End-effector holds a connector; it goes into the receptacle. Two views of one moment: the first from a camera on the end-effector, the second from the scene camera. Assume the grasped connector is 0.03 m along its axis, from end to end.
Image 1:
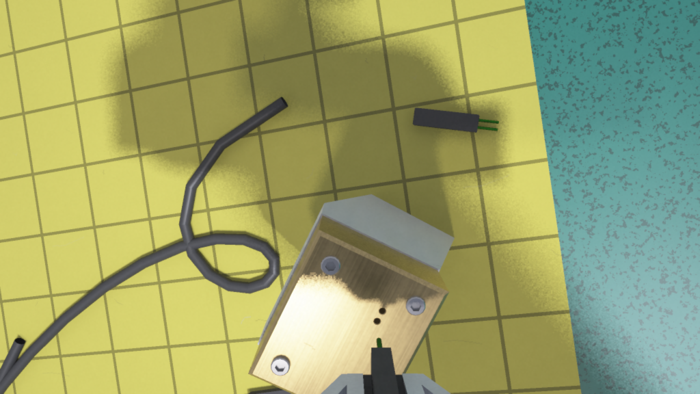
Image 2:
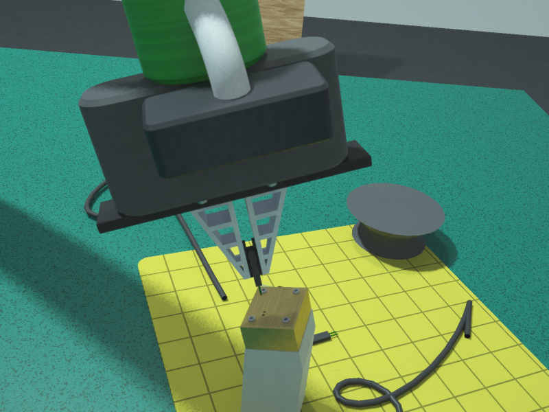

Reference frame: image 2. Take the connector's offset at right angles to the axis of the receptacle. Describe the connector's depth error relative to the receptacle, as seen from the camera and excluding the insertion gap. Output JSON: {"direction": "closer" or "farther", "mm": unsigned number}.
{"direction": "farther", "mm": 1.0}

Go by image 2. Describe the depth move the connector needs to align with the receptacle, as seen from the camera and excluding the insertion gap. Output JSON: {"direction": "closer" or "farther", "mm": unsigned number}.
{"direction": "closer", "mm": 1.0}

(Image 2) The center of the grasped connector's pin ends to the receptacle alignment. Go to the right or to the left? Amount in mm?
0.9 mm left

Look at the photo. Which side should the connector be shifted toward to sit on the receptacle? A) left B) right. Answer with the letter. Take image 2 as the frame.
A

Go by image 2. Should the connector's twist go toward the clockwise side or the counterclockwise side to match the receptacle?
clockwise
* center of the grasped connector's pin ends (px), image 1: (378, 346)
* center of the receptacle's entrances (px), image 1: (379, 316)
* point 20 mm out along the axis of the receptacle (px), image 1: (385, 357)
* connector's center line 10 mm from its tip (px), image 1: (381, 370)
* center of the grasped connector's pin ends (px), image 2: (260, 293)
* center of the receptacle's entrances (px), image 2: (263, 313)
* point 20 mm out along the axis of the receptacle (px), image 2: (257, 284)
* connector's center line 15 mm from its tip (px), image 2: (255, 271)
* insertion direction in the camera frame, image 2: [0.18, 0.86, 0.47]
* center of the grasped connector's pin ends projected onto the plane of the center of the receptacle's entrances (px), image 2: (265, 311)
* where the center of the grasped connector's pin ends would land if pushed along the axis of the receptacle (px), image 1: (375, 320)
